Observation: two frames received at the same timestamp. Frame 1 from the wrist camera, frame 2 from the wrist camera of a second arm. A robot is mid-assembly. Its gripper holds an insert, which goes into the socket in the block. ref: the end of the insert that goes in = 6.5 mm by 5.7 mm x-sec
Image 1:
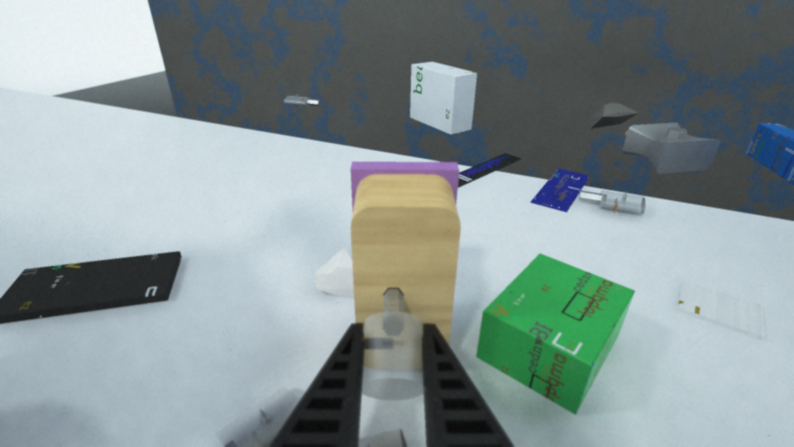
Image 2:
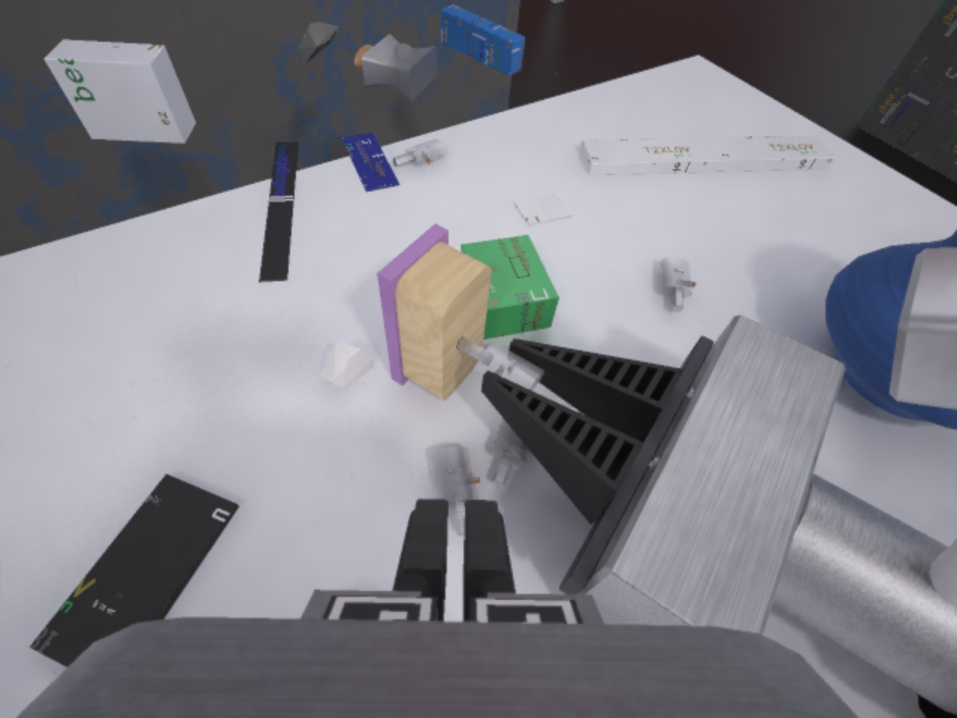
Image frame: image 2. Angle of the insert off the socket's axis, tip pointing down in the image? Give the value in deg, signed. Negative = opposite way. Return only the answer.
0
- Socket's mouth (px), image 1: (393, 294)
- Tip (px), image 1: (393, 295)
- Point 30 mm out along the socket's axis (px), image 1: (392, 365)
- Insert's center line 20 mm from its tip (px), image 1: (393, 338)
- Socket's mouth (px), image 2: (460, 342)
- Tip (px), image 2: (460, 342)
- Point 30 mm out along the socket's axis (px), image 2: (517, 376)
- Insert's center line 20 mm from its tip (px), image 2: (498, 364)
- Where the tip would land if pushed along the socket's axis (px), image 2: (460, 342)
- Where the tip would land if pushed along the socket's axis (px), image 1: (393, 294)
